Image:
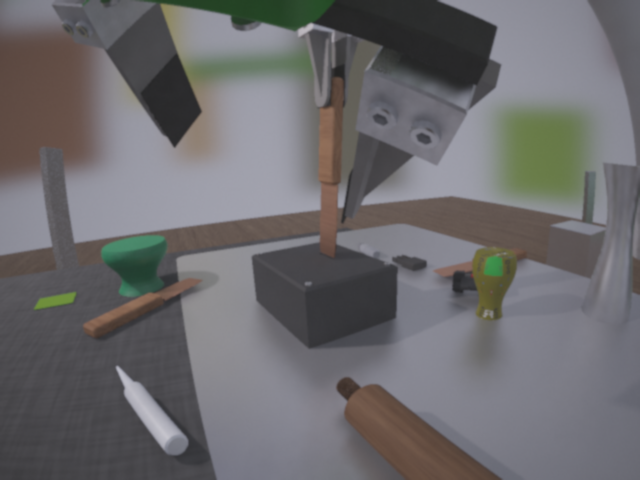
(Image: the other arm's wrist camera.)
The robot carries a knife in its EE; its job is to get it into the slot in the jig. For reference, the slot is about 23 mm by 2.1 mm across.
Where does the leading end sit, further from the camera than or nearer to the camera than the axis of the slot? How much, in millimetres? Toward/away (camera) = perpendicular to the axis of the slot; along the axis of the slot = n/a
Can't tell exactly from this view: probably between 9.0 mm nearer and 3.0 mm further. A closer look or another angle would help.
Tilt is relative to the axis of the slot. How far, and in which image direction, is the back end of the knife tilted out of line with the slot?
4° to the right
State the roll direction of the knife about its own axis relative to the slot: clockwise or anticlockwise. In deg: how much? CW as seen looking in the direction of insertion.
2° anticlockwise
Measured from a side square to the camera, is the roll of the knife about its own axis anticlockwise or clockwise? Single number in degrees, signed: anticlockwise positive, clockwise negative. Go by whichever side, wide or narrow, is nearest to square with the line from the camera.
34
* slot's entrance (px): (327, 256)
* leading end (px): (327, 254)
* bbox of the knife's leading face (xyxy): [320, 251, 334, 257]
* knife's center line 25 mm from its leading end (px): (328, 223)
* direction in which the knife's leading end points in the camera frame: [-0.02, 0.97, 0.24]
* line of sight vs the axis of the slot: 73°
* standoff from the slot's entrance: 1.9 mm
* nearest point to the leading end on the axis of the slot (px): (327, 254)
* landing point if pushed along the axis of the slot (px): (327, 257)
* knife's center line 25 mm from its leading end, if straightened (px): (326, 223)
